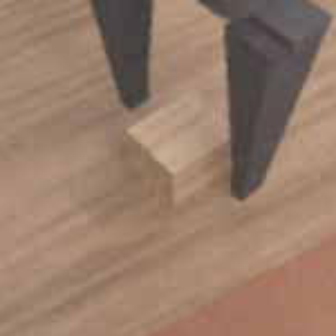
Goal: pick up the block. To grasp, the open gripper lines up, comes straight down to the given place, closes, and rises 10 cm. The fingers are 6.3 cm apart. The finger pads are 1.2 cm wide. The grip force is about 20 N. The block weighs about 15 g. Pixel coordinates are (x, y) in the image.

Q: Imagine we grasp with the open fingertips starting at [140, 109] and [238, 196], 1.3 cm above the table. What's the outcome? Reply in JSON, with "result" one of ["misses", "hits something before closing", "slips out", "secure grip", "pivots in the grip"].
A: {"result": "secure grip"}
